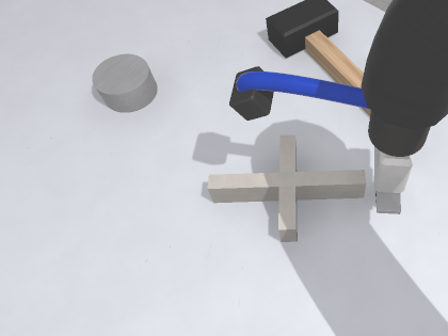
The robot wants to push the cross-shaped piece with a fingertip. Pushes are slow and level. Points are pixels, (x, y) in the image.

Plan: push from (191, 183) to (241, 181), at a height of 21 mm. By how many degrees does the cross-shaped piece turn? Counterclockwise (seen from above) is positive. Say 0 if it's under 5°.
0
